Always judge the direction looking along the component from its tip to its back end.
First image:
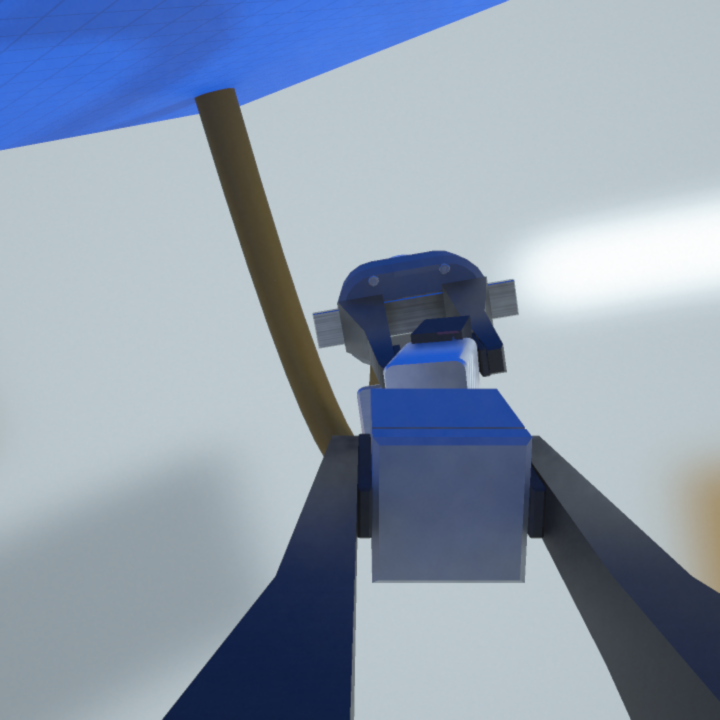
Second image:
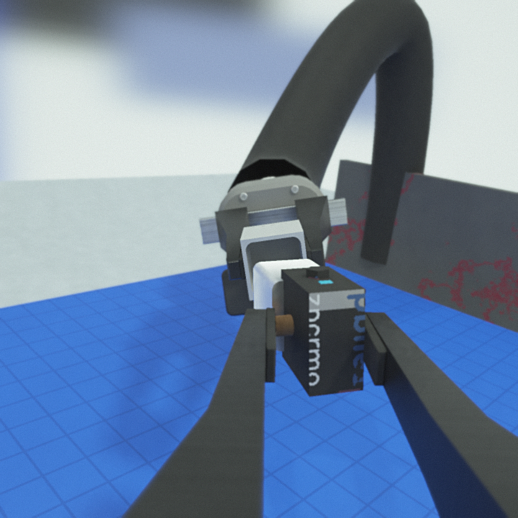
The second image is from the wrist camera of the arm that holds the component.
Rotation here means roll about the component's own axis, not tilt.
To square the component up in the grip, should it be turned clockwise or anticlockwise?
Anticlockwise

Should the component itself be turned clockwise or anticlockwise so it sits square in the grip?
Anticlockwise

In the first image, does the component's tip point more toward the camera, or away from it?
Toward
